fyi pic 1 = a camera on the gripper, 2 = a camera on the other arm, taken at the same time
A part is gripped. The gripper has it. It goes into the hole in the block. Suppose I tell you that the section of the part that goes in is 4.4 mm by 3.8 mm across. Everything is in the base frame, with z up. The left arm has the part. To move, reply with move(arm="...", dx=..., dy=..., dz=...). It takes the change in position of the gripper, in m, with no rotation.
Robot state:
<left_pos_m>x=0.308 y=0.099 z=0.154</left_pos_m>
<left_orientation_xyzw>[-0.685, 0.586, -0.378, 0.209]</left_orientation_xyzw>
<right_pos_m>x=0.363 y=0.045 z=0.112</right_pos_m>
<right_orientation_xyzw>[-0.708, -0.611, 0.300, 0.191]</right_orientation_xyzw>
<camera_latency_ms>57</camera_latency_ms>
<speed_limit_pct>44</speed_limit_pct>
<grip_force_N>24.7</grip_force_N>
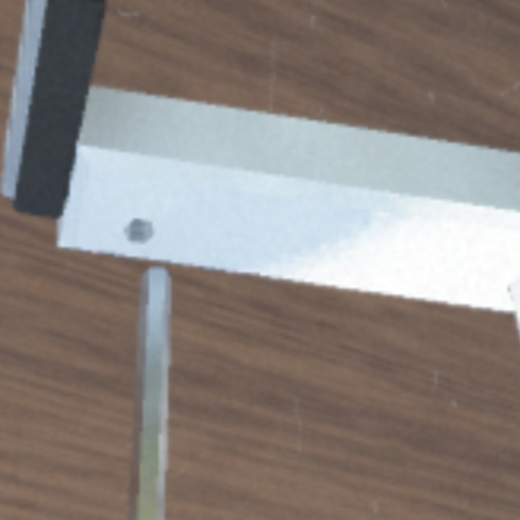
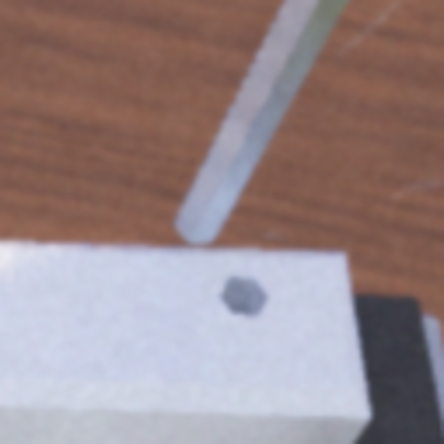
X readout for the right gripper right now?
0.363
